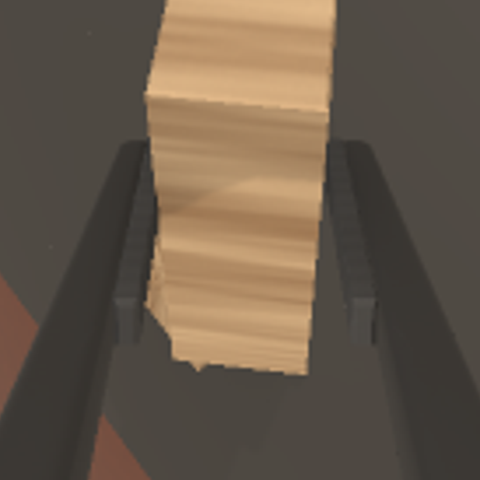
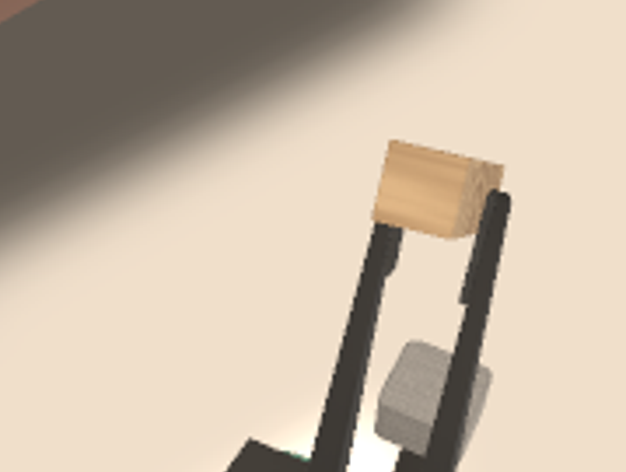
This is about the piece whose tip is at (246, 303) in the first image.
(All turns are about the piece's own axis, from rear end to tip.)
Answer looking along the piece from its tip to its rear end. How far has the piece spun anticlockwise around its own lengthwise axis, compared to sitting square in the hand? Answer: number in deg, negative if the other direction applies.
6.6

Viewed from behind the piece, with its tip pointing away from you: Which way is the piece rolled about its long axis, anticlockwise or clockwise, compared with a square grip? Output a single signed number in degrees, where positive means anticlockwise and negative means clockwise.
-6.6

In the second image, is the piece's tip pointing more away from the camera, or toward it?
Toward

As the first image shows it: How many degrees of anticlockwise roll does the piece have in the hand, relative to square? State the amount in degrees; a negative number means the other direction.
-6.6

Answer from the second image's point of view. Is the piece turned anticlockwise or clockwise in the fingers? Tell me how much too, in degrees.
Anticlockwise, 6.6 deg
